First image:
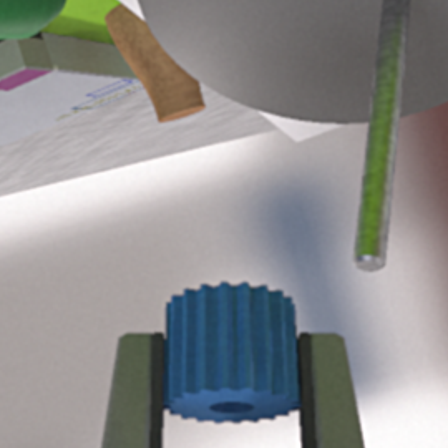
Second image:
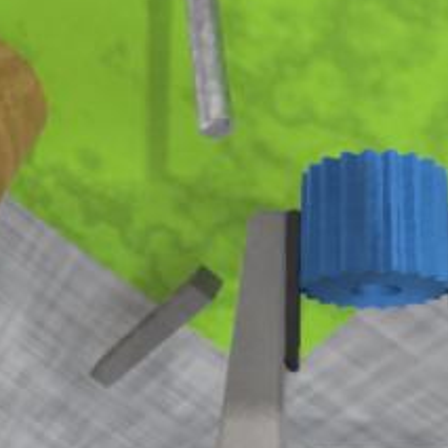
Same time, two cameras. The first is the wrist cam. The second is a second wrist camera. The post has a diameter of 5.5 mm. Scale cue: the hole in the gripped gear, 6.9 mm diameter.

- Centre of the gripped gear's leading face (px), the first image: [230, 307]
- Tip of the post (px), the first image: [368, 266]
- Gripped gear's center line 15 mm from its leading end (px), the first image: [231, 399]
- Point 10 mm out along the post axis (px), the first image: [362, 322]
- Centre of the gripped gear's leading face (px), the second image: [374, 179]
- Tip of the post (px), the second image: [217, 131]
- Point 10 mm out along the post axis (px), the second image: [225, 193]
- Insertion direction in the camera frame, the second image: [-0.18, -0.88, 0.45]
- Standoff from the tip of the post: 11.4 mm
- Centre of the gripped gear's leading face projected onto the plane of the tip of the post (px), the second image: [359, 109]
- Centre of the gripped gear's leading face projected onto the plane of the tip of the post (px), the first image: [241, 244]
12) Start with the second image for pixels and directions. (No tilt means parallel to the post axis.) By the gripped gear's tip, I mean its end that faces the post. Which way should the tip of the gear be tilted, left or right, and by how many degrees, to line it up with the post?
Left, 10 degrees
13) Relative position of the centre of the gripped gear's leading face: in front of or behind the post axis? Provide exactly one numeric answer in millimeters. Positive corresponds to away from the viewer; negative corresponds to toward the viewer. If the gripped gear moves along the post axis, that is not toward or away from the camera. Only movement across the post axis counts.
0.7
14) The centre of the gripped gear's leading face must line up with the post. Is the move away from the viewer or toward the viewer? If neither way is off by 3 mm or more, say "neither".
neither
